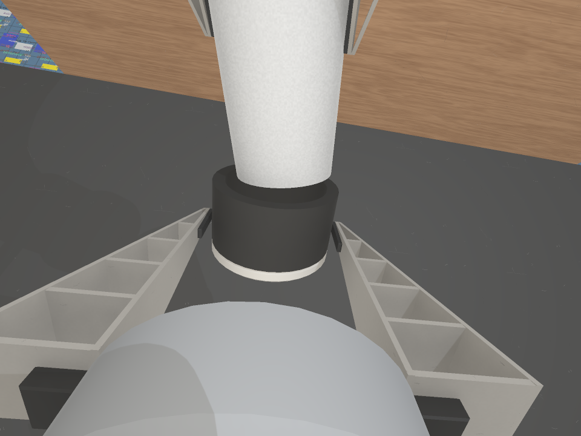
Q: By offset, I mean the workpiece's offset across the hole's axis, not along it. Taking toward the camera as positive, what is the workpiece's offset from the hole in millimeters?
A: -6.1 mm
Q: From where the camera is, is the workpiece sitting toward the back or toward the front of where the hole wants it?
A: back
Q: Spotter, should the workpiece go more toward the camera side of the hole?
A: Yes
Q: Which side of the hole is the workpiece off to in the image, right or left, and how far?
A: Right, 3.5 mm
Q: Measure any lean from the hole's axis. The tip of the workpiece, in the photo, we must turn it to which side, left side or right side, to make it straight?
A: left
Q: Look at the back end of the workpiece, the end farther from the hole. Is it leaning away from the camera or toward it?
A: Away
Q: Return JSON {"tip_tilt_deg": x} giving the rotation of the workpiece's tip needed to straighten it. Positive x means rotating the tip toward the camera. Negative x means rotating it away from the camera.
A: {"tip_tilt_deg": -2}
